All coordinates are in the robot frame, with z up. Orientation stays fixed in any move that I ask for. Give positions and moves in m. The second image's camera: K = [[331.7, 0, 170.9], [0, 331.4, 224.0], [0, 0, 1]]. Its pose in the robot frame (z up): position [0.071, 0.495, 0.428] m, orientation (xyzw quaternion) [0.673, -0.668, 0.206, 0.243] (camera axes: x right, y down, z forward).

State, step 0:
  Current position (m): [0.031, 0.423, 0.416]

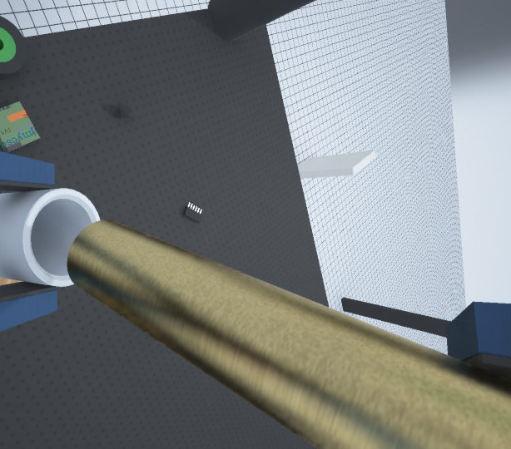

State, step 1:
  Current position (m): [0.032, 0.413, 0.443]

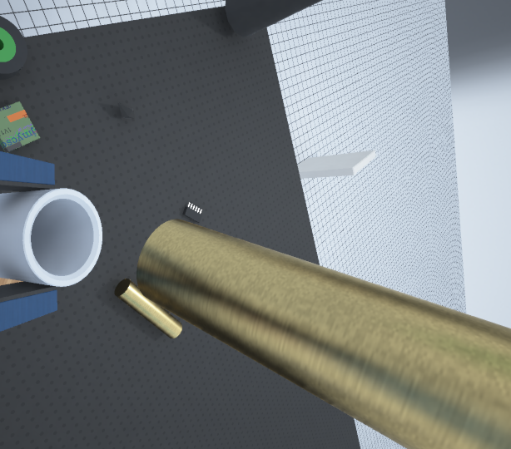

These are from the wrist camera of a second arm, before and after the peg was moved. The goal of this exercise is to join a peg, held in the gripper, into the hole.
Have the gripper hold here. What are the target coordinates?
[0.032, 0.413, 0.443]
